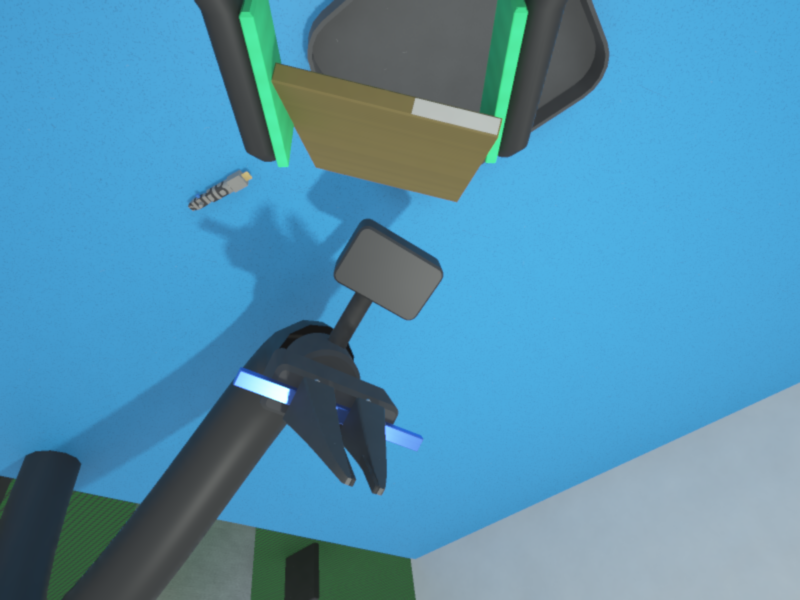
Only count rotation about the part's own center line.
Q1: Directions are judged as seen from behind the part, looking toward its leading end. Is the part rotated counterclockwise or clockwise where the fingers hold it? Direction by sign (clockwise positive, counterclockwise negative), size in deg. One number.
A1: 15
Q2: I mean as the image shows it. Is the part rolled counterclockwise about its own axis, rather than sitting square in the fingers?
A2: No
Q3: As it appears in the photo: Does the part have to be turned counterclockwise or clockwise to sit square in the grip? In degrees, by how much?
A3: 15° counterclockwise
